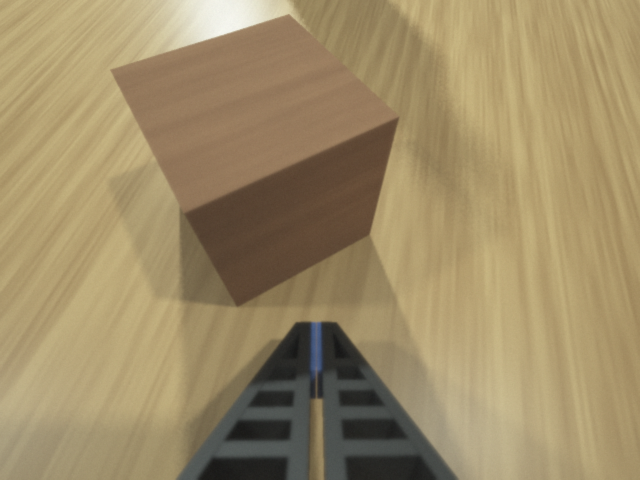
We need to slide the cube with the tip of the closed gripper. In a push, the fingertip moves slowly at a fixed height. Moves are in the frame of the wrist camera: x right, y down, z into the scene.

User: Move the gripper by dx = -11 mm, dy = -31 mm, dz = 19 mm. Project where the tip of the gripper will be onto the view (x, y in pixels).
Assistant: [285, 224]

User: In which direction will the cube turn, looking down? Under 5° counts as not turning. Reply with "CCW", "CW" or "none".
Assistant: none

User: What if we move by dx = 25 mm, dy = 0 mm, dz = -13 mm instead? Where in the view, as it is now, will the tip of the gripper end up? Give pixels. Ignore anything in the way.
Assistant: [418, 349]
